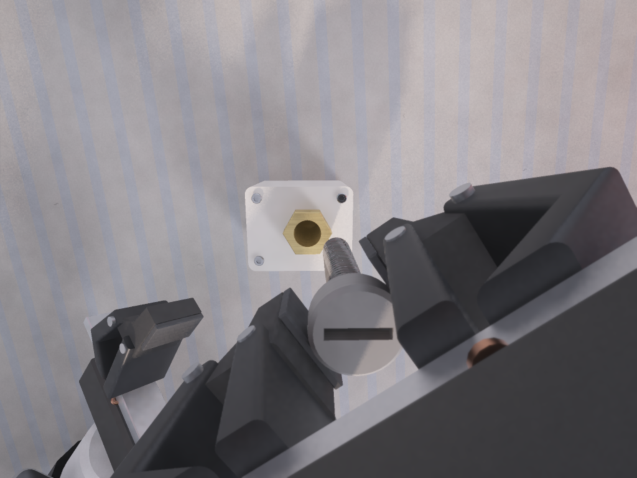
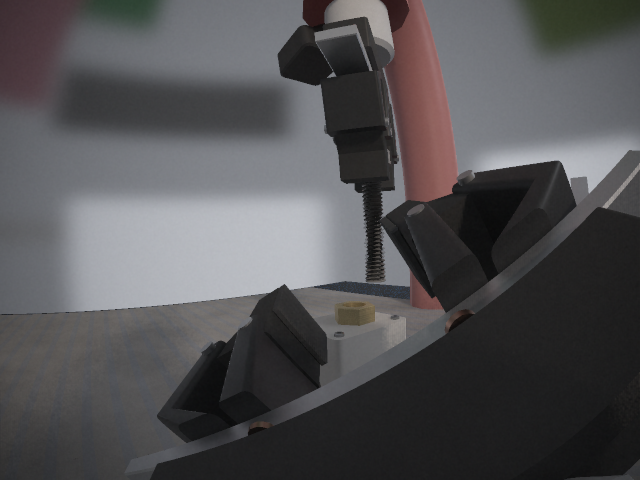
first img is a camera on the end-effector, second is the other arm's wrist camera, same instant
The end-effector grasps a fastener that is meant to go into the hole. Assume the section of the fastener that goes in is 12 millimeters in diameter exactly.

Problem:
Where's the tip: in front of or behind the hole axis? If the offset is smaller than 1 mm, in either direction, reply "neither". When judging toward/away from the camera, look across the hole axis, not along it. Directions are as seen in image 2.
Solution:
Behind

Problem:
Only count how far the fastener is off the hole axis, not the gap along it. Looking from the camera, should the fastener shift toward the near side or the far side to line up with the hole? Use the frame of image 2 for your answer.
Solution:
Near side

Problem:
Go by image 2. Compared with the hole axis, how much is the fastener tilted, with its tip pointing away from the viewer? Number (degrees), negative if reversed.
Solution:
0.0

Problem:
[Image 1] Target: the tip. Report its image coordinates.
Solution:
[336, 249]

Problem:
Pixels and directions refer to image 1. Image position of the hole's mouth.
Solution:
[307, 233]

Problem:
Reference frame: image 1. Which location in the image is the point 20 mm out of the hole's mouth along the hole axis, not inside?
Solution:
[306, 244]

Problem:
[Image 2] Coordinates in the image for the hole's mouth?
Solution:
[354, 304]

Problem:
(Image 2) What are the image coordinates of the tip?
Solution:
[375, 281]

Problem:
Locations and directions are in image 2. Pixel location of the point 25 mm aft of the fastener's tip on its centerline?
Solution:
[374, 236]

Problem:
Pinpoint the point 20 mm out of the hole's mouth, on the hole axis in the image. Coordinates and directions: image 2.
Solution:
[353, 268]

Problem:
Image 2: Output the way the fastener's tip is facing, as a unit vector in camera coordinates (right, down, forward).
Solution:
[0.04, 1.00, -0.03]

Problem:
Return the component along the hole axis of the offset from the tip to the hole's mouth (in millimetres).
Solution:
11.9

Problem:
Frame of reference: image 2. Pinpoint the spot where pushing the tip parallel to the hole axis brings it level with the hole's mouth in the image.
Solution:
[376, 302]

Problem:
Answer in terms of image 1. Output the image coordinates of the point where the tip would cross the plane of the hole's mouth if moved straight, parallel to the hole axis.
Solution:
[334, 243]
